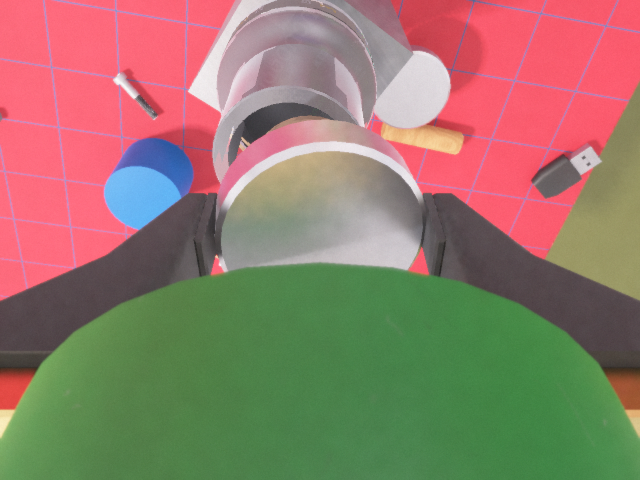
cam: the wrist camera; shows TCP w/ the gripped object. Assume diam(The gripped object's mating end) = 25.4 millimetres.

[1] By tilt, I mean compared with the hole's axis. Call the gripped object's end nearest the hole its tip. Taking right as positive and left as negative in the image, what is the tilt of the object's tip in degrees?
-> -7°
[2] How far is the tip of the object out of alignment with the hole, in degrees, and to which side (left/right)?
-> 7 degrees, left
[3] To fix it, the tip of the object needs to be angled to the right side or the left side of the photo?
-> It needs to be angled to the right side.
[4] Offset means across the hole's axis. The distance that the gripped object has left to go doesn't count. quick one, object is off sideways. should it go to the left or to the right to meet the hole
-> to the left
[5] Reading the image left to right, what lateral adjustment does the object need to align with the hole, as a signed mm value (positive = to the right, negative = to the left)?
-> -3.3 mm
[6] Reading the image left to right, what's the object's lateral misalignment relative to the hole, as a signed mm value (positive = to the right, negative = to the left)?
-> +3.3 mm
